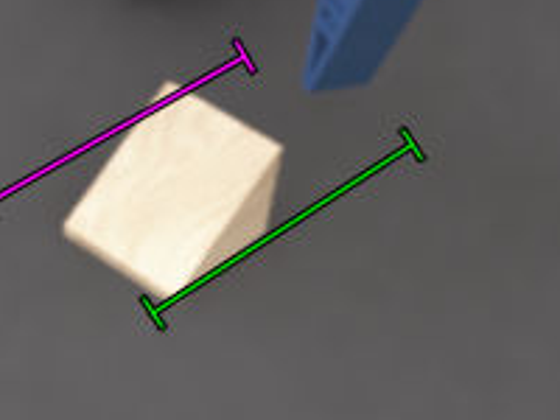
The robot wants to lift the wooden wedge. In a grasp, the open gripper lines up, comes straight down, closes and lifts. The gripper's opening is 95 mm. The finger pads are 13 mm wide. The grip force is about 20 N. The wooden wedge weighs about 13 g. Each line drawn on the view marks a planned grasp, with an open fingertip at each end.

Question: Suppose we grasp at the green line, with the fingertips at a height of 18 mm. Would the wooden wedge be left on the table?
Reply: Yes
